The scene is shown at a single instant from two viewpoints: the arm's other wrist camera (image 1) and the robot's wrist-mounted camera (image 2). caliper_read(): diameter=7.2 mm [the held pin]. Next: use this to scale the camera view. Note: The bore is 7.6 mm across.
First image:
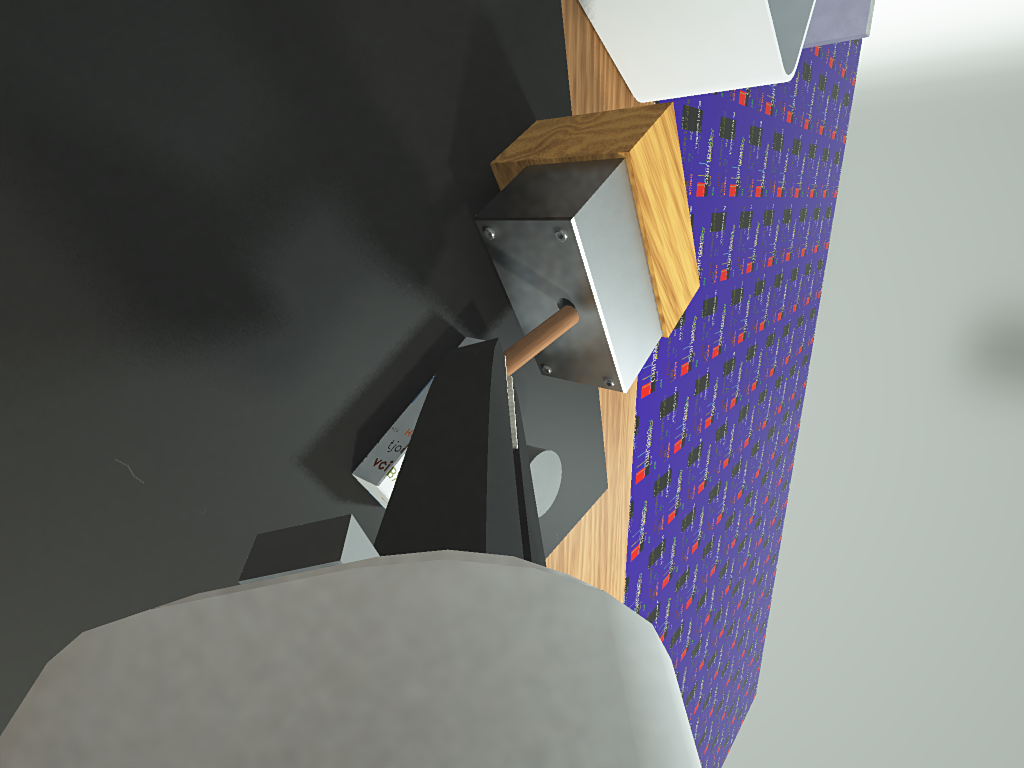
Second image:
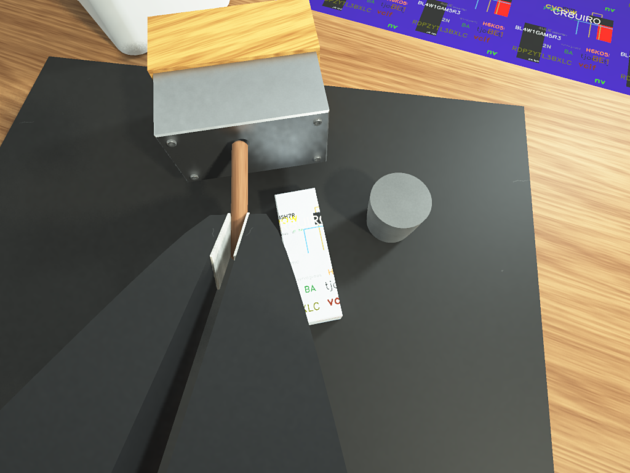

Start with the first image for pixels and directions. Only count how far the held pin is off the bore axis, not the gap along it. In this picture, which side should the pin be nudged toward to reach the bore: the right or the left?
It should be nudged toward the left.
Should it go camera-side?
No.
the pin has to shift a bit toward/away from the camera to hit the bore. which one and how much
away, 3 mm
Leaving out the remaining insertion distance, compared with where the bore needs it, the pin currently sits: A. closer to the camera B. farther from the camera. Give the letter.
A
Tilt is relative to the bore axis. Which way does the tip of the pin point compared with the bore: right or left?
Right
